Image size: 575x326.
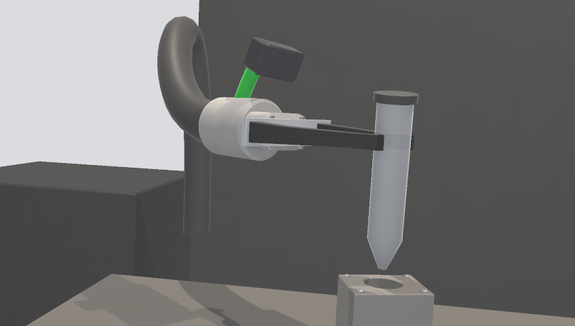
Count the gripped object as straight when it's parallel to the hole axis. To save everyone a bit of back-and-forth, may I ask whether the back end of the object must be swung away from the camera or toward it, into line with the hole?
Away
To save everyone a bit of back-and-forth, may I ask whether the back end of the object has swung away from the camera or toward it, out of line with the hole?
Toward
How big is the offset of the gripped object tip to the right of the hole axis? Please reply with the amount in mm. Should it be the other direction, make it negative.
-1.3
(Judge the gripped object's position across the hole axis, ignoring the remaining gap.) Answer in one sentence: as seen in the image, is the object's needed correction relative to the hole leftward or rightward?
Its needed correction is rightward.
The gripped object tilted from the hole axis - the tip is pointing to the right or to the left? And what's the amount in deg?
1 degree left
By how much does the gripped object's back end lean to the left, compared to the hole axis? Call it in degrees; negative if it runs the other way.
-1
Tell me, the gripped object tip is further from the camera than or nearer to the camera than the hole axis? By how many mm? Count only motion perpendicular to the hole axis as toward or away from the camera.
Can't tell exactly from this view: probably between 0.0 mm and 11.0 mm further. A closer look or another angle would help.
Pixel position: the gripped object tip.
(382, 268)
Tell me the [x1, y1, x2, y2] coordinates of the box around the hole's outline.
[364, 277, 402, 288]
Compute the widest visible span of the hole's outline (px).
38
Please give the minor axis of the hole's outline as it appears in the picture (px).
11
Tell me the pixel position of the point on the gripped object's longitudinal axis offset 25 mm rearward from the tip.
(384, 236)
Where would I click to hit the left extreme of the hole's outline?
(364, 280)
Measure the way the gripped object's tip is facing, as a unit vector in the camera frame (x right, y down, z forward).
[-0.03, 0.97, 0.24]
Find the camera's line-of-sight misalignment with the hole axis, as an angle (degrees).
74
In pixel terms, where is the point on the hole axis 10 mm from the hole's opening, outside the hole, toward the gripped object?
(383, 269)
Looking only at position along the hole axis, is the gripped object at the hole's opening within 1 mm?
No
